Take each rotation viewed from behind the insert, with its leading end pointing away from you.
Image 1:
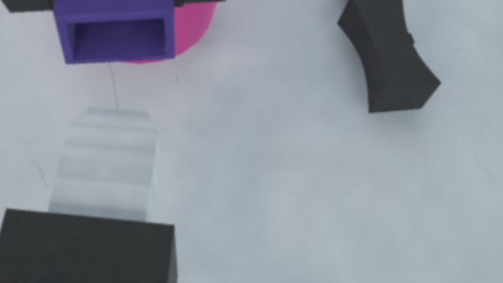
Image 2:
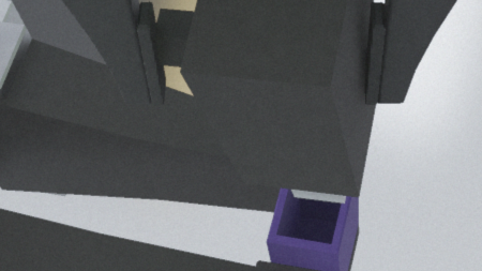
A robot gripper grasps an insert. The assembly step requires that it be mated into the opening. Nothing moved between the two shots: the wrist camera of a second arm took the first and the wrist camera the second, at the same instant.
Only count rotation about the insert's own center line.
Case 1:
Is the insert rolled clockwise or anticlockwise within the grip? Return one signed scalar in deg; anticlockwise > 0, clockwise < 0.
-11
